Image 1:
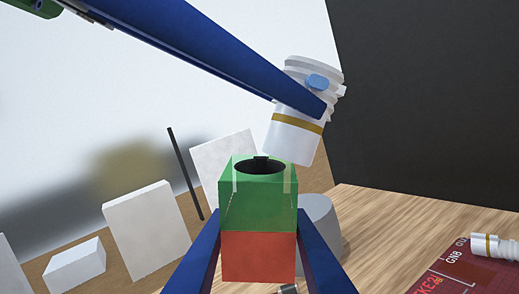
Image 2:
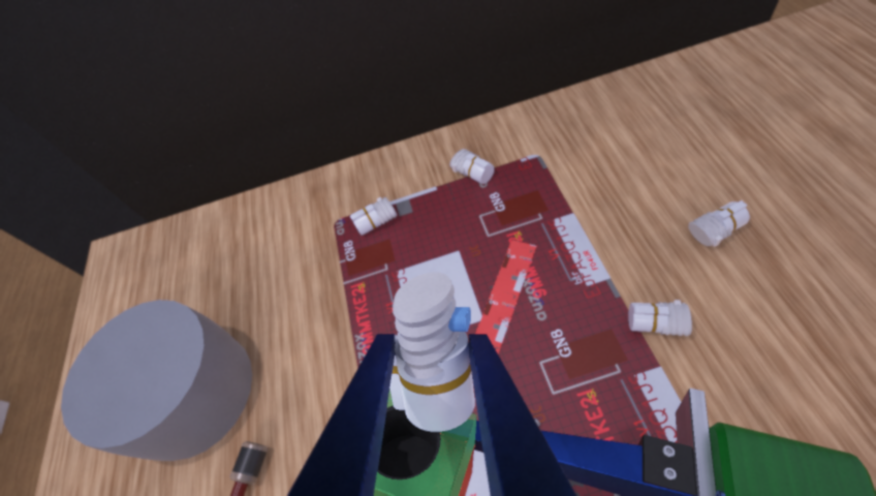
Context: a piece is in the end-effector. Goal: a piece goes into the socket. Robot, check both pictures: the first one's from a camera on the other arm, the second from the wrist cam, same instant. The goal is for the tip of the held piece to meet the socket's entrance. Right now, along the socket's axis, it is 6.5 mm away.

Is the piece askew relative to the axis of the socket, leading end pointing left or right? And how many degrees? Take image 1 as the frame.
18° left
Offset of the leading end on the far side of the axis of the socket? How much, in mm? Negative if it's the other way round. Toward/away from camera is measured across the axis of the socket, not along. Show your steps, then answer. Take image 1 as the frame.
Image 1: leading end at x=285, y=159, socket at x=259, y=165
Image 2: leading end at x=440, y=406, socket at x=402, y=439
Let g be the gap along the axis, d the offset away from image 1's camera, and s the offset to the right in image 1
s ≈ 12.1 mm
In image 1 it looks 3.0 mm out along the axis: 0.95 g + 0.32 d - 0.02 s = 3.0
In image 2 it looks 14.3 mm across the axis (right is positive): -0.84 d + 0.55 s = 14.3
Solving: g = 6.5 mm, d = -9.1 mm
Final answer: -9.1
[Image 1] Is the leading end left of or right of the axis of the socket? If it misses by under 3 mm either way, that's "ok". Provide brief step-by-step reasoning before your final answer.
Leading end at x=285, y=159, socket at x=259, y=165
Gap along the axis ≈ 6.5 mm
Pushed straight in, it lands at x=285, y=172
Its miss has a component of 25.2 px right
Scale that way ≈ 2.09 px/mm
Offset = 25.2 / 2.09 = 12.1 mm
Final answer: Right
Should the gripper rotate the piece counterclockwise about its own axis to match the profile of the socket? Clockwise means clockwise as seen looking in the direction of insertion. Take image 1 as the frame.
No
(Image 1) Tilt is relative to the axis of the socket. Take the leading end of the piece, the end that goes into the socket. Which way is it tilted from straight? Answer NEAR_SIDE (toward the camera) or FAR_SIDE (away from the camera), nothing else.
NEAR_SIDE
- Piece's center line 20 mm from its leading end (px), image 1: x=299, y=117
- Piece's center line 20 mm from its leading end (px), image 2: x=433, y=357
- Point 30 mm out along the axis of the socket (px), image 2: x=394, y=392
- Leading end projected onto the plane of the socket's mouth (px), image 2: x=440, y=416
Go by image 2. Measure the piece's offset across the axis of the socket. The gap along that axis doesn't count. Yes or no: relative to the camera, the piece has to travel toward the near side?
Yes
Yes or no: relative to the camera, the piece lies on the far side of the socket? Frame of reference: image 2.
Yes
